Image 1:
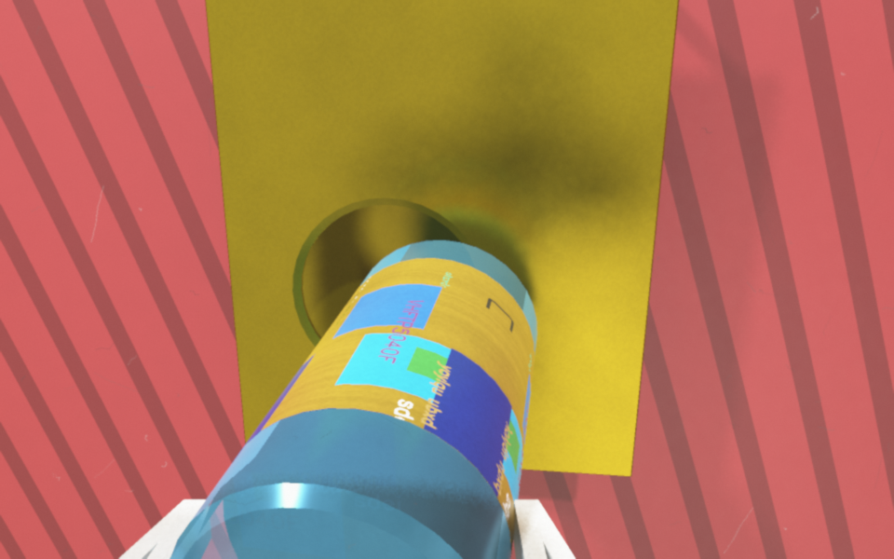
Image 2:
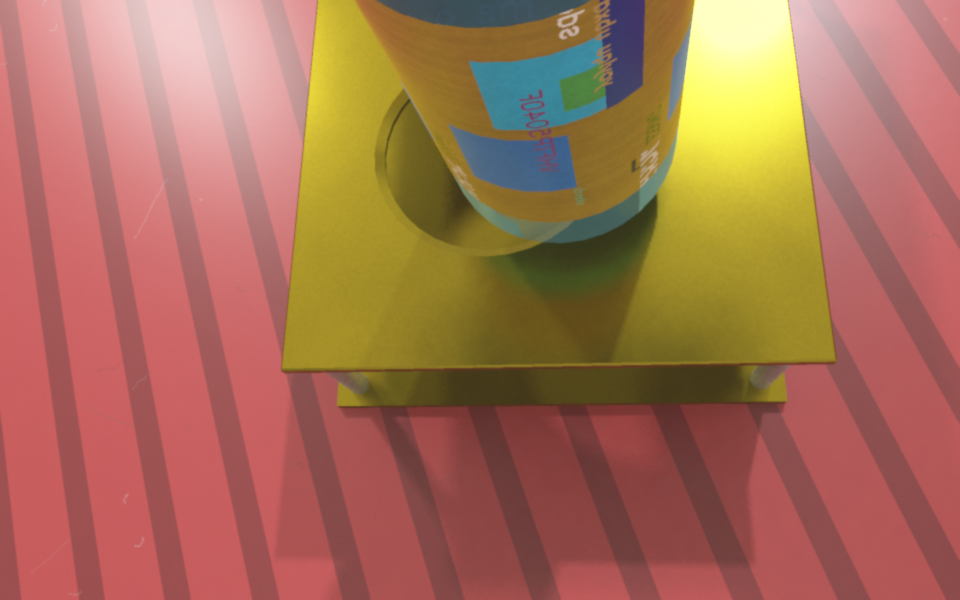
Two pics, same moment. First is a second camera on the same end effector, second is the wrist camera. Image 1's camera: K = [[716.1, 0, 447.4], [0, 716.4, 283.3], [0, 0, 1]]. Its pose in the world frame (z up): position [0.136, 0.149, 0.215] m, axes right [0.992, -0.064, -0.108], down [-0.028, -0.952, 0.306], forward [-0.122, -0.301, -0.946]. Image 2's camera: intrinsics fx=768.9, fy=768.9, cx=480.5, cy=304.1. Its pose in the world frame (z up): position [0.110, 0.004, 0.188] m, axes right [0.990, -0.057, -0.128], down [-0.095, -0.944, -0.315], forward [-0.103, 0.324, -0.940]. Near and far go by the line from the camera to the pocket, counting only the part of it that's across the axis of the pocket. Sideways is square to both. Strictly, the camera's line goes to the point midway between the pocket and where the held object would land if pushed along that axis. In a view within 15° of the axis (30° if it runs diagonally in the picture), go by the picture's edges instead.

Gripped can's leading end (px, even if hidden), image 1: (445, 324)
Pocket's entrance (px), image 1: (388, 295)
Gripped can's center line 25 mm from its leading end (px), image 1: (426, 374)
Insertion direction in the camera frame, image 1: [0.11, -0.31, 0.95]
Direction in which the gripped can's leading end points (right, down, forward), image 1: [0.17, -0.38, 0.91]
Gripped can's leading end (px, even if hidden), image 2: (561, 139)
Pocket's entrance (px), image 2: (489, 146)
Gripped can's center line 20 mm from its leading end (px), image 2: (551, 90)
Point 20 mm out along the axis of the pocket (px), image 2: (477, 94)
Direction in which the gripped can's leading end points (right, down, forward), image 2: [0.19, 0.23, 0.95]
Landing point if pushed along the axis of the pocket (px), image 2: (562, 159)
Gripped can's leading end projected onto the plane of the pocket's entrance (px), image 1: (449, 312)
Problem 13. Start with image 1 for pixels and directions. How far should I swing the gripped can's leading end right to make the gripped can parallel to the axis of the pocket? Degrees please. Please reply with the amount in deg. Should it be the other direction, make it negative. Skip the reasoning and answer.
-1
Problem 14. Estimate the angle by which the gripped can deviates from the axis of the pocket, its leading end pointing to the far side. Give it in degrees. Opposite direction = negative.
-6
